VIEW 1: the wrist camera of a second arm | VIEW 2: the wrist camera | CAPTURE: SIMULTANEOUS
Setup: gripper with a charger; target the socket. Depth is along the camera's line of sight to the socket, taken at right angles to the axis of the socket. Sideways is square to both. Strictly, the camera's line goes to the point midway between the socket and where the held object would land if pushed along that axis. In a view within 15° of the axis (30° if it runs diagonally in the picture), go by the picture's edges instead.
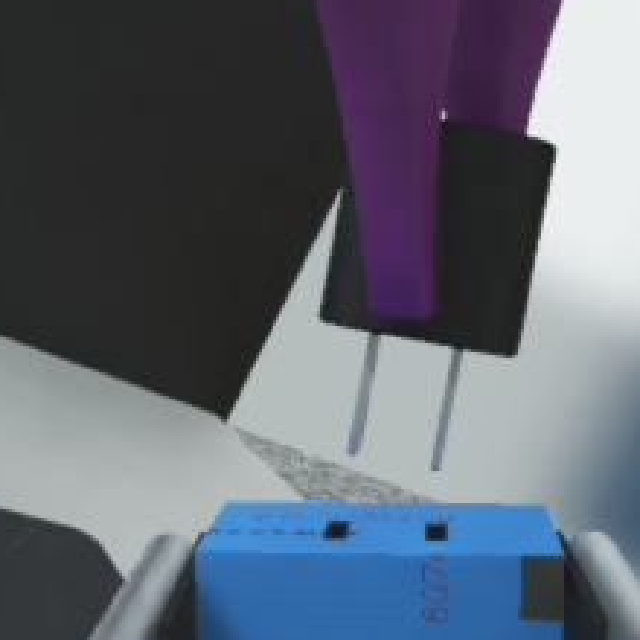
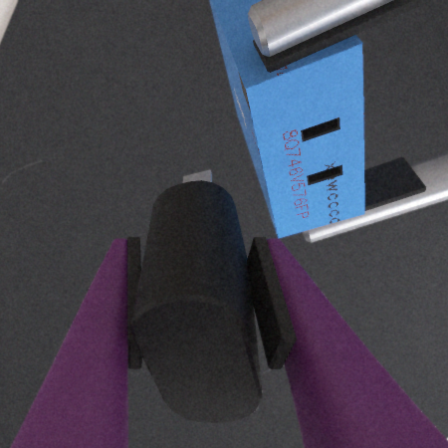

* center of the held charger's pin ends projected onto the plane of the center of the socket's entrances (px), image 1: (394, 476)
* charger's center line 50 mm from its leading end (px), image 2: (199, 365)
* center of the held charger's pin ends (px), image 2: (204, 198)
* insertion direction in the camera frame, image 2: [-0.01, -0.76, 0.65]
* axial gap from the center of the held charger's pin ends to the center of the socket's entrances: 2.6 mm
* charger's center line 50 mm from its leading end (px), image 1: (455, 135)
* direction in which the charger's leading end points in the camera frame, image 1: [-0.18, 0.98, 0.06]
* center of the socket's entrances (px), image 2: (322, 153)
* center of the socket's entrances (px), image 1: (386, 530)

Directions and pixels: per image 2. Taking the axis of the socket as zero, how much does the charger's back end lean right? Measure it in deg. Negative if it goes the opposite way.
-4
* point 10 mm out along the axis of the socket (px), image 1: (386, 454)

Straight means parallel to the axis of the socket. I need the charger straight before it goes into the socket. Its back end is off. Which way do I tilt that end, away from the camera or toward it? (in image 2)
Away from the camera.

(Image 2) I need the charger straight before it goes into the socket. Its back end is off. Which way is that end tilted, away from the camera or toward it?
Toward the camera.
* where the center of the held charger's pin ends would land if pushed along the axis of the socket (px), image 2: (202, 191)
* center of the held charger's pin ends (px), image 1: (394, 460)

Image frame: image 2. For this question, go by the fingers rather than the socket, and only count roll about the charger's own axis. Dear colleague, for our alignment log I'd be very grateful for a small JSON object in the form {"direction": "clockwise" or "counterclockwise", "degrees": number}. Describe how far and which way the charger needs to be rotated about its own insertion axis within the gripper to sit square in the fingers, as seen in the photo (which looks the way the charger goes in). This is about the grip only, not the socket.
{"direction": "clockwise", "degrees": 20}

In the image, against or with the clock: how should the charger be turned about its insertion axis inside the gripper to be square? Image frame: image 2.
with the clock

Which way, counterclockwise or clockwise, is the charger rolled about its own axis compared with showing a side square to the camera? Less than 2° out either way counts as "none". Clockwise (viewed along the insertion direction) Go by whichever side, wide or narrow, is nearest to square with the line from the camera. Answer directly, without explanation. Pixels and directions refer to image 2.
counterclockwise
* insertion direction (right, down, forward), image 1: [0.00, 0.99, 0.14]
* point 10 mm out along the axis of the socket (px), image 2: (336, 181)
